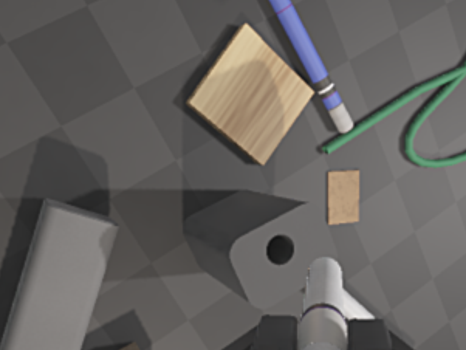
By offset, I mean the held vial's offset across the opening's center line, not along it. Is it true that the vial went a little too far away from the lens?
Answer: No
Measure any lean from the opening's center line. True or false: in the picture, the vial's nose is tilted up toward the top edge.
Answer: True
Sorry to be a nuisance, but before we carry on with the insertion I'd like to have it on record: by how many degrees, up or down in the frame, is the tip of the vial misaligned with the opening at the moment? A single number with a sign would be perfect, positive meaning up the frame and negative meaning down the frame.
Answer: +14°
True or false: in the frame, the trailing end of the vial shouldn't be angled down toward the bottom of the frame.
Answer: True
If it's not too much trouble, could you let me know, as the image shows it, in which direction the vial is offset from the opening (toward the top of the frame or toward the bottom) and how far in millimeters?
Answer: Toward the bottom of the frame, 1.2 mm
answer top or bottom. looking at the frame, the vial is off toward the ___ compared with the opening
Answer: bottom
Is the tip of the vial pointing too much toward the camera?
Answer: No
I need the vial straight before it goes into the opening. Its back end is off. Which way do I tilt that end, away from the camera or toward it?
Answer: Away from the camera.
